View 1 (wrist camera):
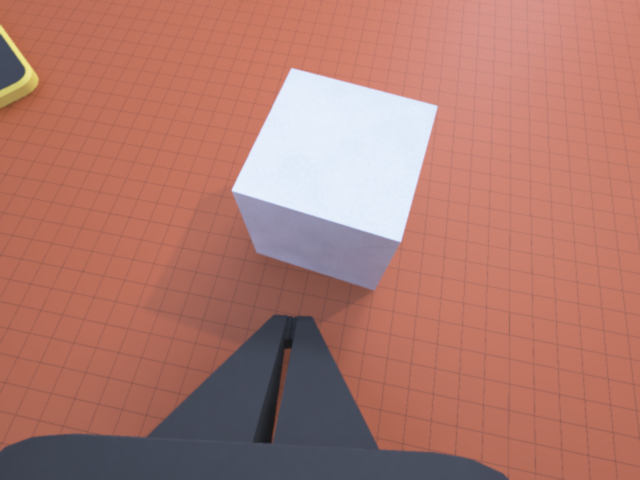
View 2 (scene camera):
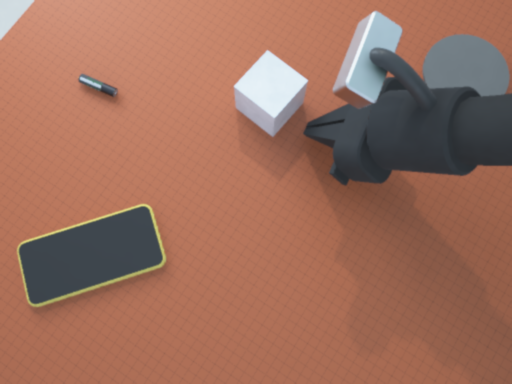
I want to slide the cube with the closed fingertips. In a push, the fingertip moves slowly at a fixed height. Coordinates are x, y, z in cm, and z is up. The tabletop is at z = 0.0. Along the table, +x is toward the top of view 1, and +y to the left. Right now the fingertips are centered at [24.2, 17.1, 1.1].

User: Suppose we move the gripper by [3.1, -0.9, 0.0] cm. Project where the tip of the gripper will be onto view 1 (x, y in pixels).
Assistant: [318, 244]

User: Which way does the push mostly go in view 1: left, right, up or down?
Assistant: up

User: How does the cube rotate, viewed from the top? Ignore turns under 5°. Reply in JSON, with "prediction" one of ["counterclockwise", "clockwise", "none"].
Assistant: {"prediction": "none"}
